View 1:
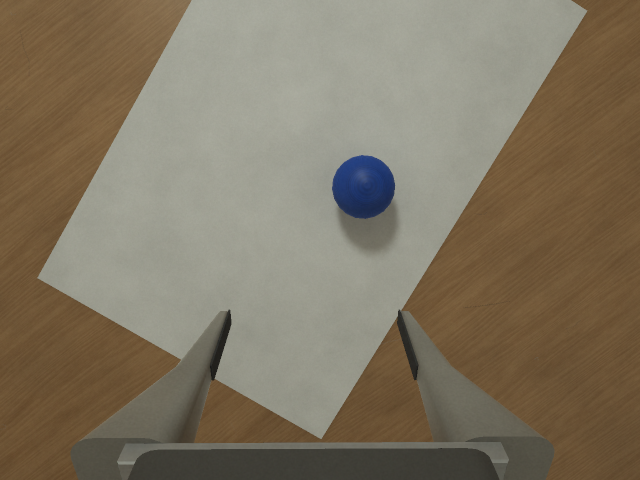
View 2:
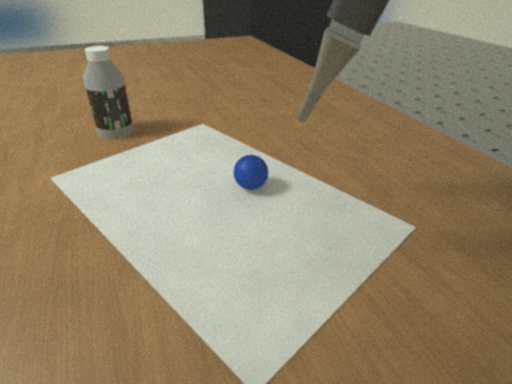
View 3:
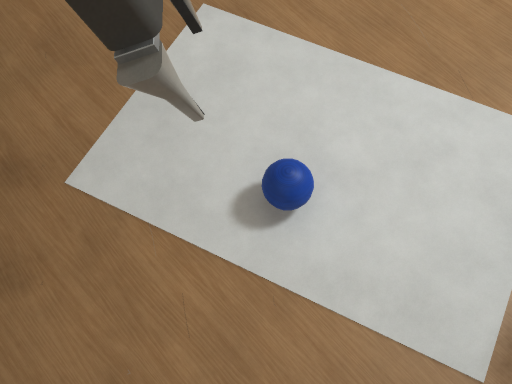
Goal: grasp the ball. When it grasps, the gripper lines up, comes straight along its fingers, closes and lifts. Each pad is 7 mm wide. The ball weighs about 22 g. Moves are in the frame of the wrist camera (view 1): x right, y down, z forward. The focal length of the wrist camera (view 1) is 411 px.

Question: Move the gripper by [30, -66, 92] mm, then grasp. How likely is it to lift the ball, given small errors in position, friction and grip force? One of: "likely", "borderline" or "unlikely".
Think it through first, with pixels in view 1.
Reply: Open fingertips: [307, 188] and [416, 188]
Their height above the table: 25 mm
Way in: clear.
The fingers overlap it by 16 mm from their tips.
Width at the pads: 39 mm
Once gripped, the pads press on it about 10° from head-on.
Weight: about 22 g
Center of mass: [363, 187]
The pads can hold that.
Answer: likely

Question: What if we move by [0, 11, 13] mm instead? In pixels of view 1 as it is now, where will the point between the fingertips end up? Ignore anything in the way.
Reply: [314, 334]

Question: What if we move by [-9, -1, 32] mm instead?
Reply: [296, 302]
